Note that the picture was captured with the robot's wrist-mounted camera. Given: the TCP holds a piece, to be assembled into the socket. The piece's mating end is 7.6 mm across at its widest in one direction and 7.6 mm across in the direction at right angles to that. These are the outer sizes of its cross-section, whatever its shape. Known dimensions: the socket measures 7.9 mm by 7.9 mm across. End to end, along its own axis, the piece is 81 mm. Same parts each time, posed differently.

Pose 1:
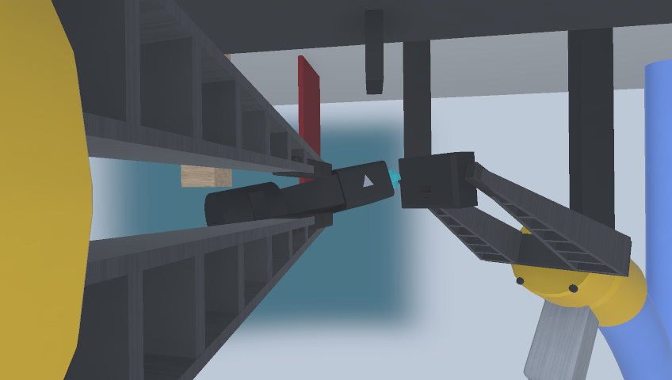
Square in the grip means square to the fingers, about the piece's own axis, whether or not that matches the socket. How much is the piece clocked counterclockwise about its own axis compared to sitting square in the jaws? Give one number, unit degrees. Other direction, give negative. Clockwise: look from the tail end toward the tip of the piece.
12
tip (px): [394, 178]
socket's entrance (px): [424, 189]
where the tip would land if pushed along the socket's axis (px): [429, 175]

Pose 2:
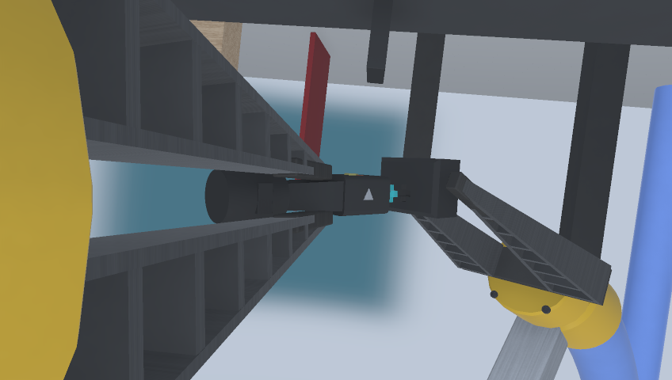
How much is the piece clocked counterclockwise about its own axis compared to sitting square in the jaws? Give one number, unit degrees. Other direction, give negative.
-6
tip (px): [391, 193]
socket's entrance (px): [403, 193]
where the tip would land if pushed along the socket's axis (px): [403, 193]

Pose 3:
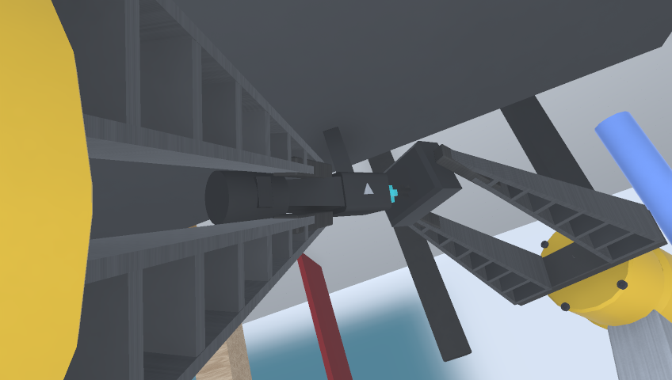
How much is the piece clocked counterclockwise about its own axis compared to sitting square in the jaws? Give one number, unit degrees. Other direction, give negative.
10
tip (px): [391, 194]
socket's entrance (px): [404, 191]
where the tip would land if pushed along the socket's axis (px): [406, 193]

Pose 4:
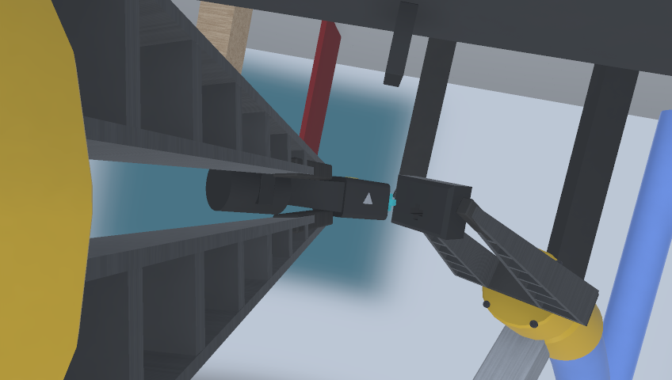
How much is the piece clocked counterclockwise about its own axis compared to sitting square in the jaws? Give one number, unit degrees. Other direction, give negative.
-5
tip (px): [389, 202]
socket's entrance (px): [416, 211]
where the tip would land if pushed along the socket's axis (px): [424, 202]

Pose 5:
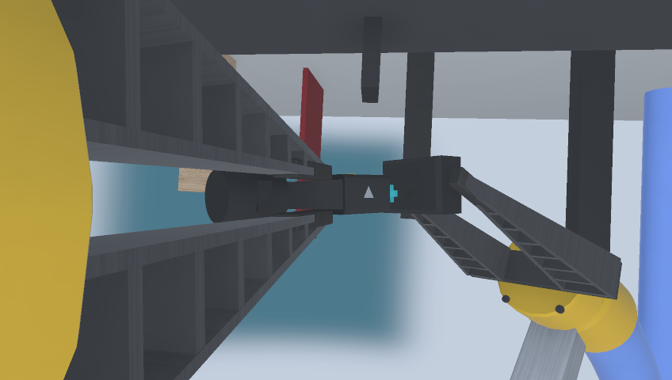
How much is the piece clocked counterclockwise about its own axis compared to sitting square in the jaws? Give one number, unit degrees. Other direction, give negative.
0
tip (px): [391, 193]
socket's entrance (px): [407, 193]
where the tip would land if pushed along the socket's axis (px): [407, 193]

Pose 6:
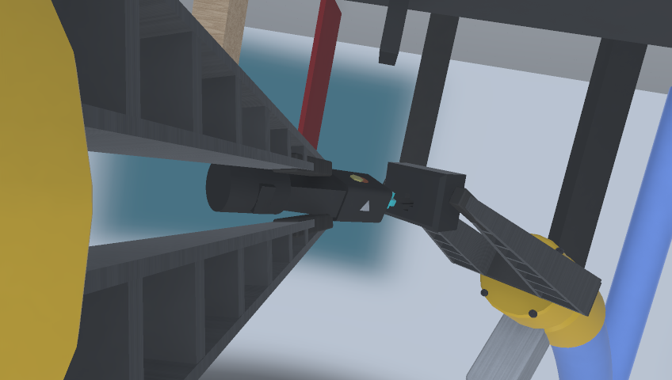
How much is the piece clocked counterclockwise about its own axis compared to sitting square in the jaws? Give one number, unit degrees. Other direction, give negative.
-28
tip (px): [389, 199]
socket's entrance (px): [406, 202]
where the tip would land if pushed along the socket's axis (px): [405, 198]

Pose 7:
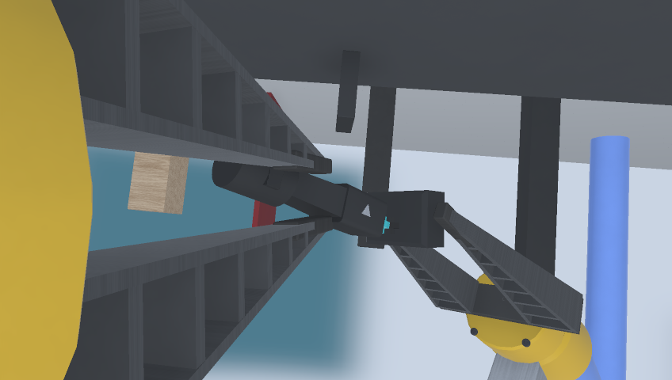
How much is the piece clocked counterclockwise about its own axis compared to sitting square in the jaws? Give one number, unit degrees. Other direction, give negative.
0
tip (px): [382, 225]
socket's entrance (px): [392, 225]
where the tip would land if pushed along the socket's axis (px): [396, 225]

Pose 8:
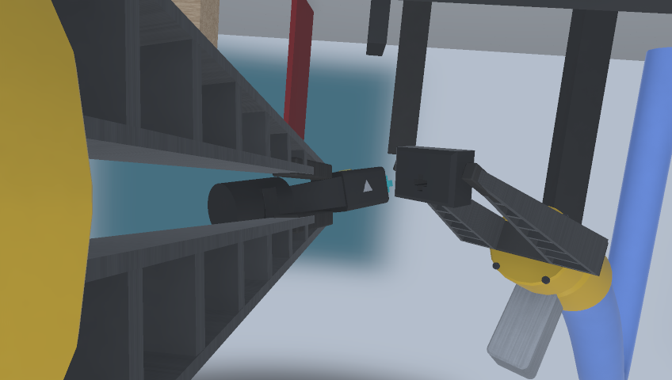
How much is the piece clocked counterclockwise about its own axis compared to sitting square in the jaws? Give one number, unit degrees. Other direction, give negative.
5
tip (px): [386, 183]
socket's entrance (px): [420, 182]
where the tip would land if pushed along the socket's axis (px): [415, 180]
